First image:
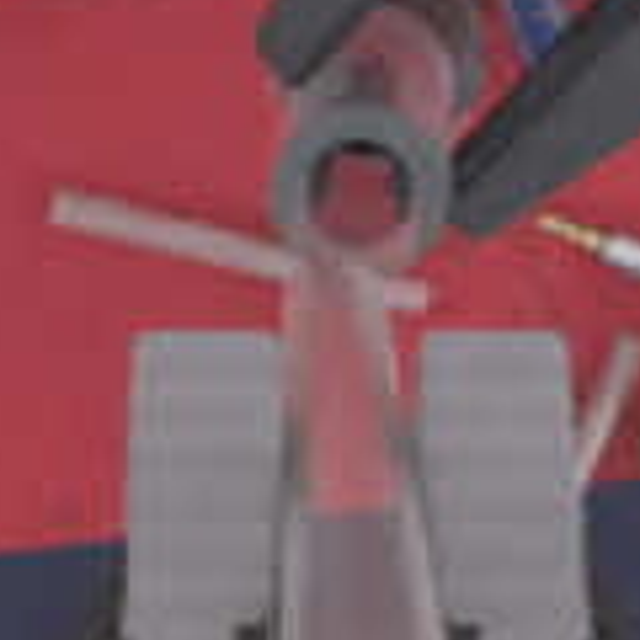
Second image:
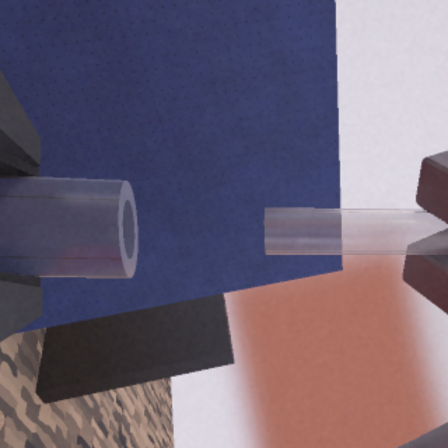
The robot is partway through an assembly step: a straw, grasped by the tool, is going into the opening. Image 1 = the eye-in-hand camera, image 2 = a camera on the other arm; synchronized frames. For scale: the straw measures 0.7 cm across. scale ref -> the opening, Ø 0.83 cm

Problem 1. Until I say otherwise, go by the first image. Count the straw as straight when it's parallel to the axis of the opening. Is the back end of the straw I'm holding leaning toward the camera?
Yes.

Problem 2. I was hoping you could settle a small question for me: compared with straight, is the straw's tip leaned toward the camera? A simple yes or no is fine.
No

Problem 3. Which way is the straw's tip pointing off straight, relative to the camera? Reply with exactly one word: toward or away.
away

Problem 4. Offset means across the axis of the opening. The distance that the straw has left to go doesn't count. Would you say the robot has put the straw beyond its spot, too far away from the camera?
Yes

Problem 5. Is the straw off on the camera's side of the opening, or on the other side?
the other side

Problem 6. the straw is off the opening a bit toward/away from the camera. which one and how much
away, 1.9 mm

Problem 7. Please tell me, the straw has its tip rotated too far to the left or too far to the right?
Too far to the left.

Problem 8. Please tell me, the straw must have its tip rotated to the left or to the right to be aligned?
To the right.

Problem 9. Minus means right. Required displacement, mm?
-0.6 mm
